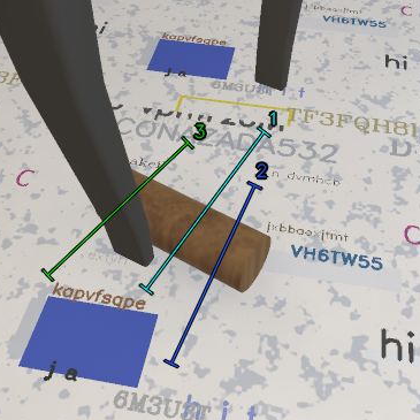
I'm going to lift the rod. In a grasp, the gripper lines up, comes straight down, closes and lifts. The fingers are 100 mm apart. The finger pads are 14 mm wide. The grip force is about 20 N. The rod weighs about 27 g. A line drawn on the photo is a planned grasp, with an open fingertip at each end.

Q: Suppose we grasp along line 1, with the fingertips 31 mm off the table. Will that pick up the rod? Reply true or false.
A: false
